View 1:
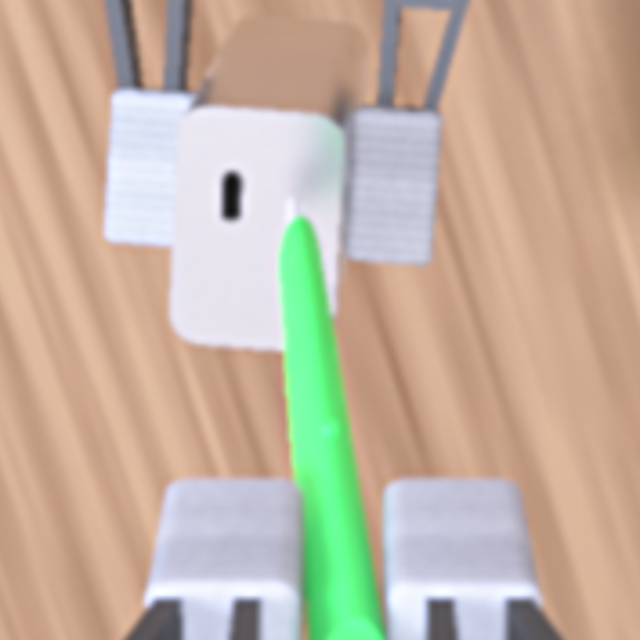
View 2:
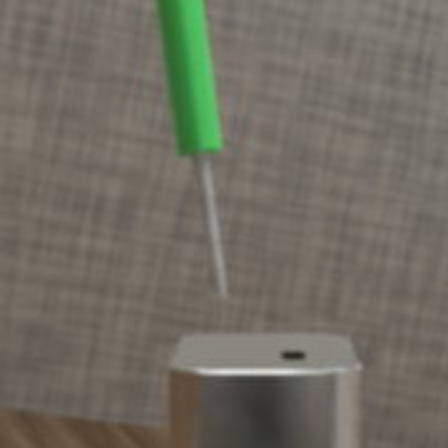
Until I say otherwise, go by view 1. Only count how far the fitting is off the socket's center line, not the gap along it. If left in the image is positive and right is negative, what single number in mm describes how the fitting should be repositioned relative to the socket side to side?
+5.9 mm
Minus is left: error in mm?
5.9 mm
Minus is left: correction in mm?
-5.9 mm
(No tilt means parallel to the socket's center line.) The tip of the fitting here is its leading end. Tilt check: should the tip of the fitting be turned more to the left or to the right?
right
